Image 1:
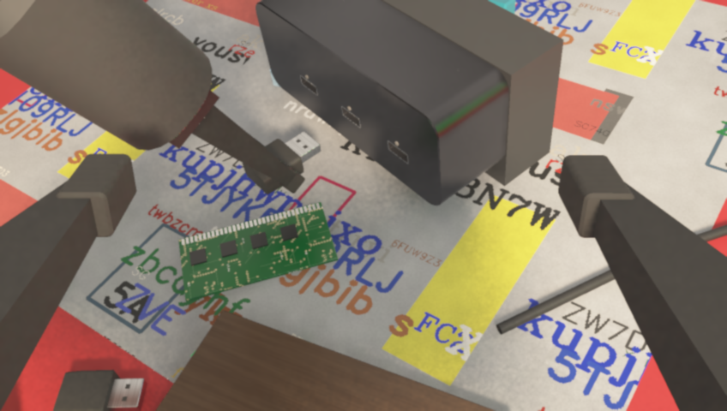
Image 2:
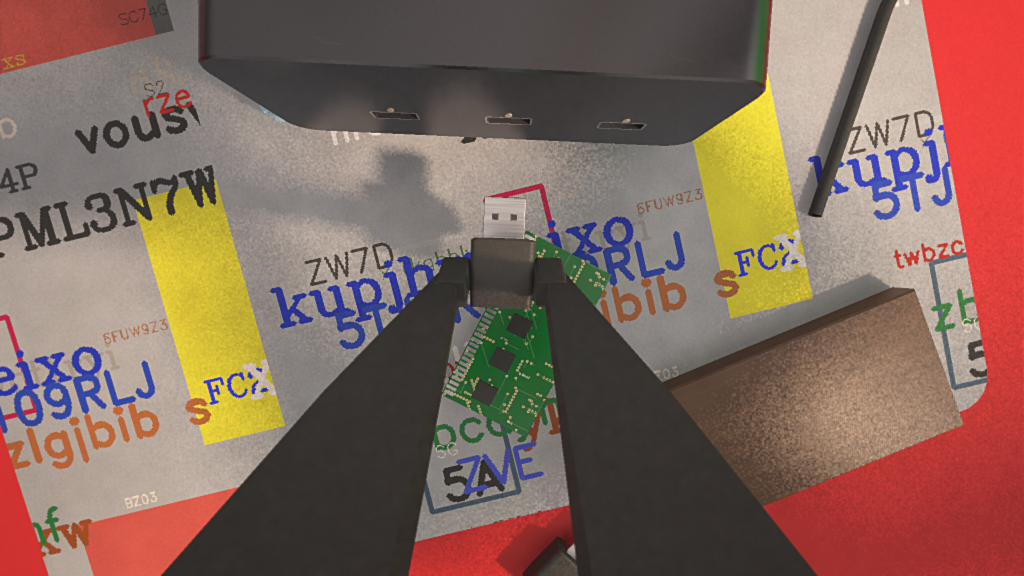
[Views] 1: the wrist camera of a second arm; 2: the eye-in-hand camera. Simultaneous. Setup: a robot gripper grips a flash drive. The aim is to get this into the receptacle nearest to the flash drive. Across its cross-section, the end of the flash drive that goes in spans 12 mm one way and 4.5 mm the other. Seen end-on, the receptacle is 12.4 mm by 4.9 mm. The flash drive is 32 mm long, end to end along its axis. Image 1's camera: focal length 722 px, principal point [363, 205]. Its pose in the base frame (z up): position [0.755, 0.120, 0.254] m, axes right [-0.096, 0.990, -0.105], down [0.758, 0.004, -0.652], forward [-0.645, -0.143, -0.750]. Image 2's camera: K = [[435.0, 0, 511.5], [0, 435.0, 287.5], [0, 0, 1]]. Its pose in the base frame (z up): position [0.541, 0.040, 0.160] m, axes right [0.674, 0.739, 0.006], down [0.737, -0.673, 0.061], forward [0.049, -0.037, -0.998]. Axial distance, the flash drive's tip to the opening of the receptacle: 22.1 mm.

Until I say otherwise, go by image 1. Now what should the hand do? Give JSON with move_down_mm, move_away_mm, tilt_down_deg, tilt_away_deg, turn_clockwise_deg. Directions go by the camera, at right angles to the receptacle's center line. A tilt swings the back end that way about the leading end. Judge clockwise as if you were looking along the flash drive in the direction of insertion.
{"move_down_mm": 0.0, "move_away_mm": 0.0, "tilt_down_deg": 0, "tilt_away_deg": 0, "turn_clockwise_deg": 0}
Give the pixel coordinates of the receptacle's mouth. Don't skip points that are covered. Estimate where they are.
[351, 116]
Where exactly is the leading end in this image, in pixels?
[312, 141]
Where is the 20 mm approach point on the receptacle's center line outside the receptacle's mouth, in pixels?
[316, 138]
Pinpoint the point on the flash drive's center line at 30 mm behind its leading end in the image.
[258, 175]
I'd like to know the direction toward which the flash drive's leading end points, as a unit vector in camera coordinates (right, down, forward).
[0.77, -0.53, 0.36]
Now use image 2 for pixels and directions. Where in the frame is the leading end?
[505, 198]
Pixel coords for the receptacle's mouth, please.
[508, 120]
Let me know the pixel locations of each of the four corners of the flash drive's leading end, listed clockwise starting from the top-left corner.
[484, 196], [526, 197], [525, 200], [485, 198]
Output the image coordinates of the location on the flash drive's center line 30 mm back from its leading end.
[501, 300]
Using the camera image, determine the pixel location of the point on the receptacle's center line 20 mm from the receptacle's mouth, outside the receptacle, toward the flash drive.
[505, 190]
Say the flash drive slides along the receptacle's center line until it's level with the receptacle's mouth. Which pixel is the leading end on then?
[508, 120]
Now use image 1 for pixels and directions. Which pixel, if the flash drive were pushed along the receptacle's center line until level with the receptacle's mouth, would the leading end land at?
[351, 116]
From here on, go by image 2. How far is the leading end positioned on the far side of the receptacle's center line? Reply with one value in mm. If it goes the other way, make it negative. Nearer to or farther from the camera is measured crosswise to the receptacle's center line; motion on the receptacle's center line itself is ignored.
0
